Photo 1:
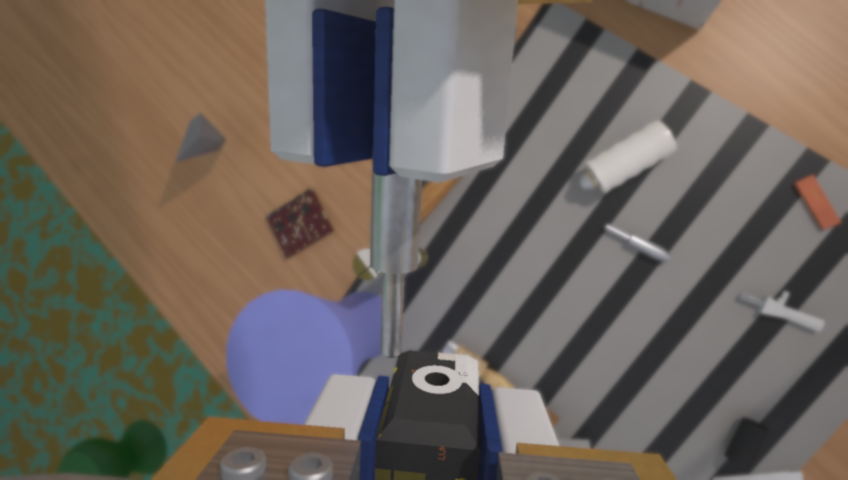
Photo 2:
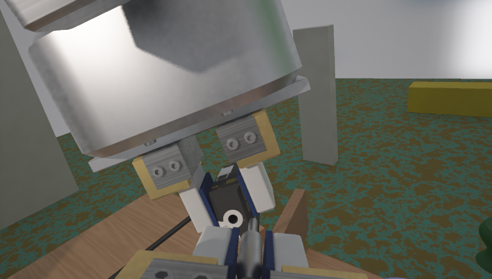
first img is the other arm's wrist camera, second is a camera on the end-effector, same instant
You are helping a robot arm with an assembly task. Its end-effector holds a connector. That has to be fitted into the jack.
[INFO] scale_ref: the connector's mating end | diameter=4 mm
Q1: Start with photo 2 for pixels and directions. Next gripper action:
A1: Move the connector 9.5 mm to the left and 1.8 mm further from the camera. Then guide it straight in.
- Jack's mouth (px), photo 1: [437, 379]
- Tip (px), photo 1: [390, 354]
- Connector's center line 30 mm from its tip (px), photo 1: [396, 200]
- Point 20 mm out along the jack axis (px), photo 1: [443, 278]
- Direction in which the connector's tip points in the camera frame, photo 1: [-0.05, 0.96, 0.29]
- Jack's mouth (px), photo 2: [233, 219]
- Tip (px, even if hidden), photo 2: [253, 221]
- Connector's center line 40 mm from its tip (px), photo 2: [248, 273]
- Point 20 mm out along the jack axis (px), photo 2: [227, 239]
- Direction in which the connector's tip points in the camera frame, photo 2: [0.06, -0.14, 0.99]
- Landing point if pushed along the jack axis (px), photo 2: [253, 219]
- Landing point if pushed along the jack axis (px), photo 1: [390, 366]
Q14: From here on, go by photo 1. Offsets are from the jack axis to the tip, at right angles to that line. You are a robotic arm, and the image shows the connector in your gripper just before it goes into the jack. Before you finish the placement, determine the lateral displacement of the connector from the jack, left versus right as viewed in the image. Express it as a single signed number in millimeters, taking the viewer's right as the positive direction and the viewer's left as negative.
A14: -8.9 mm
